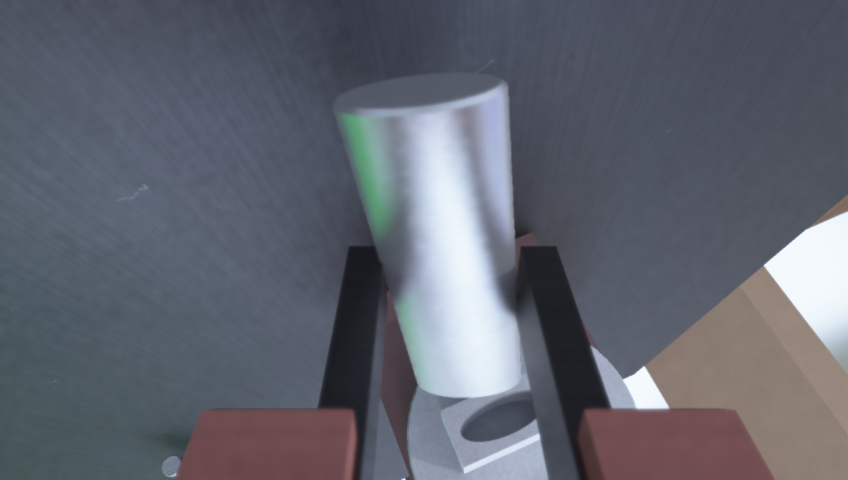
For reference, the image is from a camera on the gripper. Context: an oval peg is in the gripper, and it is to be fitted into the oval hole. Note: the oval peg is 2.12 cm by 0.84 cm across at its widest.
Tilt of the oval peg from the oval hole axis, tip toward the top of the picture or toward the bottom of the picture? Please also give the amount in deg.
18° down

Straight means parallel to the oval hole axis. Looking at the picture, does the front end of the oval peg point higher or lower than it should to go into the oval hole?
lower

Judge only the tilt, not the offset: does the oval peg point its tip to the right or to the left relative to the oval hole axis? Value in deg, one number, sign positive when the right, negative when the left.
5

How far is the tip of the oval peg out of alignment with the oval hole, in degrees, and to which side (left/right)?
5 degrees, right

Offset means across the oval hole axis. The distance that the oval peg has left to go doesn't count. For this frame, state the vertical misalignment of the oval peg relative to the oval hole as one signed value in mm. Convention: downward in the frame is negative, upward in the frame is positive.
+4 mm

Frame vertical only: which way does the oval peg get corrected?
Toward the bottom

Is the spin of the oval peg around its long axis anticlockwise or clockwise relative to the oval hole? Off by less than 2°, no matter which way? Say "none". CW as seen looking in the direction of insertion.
clockwise

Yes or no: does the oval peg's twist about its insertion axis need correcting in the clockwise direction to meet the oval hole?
No
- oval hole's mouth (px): [503, 415]
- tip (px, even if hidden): [468, 380]
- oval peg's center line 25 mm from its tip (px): [455, 306]
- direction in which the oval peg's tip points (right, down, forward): [0.15, 0.69, 0.71]
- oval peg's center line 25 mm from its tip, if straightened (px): [468, 348]
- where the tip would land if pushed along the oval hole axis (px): [468, 397]
